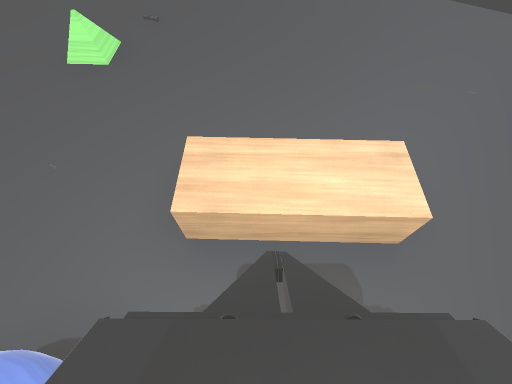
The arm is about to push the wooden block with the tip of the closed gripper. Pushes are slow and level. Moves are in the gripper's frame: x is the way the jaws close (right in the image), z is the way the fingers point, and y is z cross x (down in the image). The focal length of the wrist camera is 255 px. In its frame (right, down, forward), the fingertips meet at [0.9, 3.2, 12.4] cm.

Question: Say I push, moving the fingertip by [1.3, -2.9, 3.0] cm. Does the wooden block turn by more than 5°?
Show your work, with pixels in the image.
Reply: The push goes from [275, 257] to [295, 186].
In the image, it goes mostly up.
The center of mass is at [293, 190]. Projected to the push's height, it's at [296, 178].
The push's line passes through the center of mass.
Pushing up, through the center of mass, slides it with almost no turn.
Answer: No.
